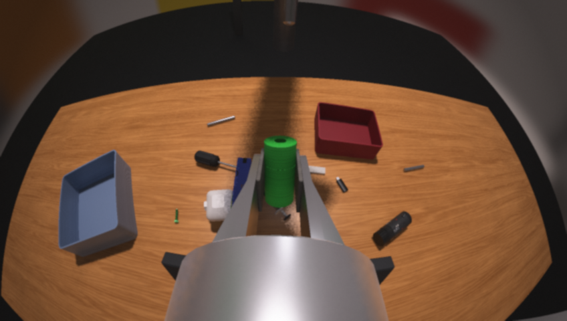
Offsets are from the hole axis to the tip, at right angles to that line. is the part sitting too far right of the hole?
yes

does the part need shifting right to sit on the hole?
no

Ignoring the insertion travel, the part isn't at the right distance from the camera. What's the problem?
It's too far from the camera.

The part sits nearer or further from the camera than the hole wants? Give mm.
Further, 4.9 mm.
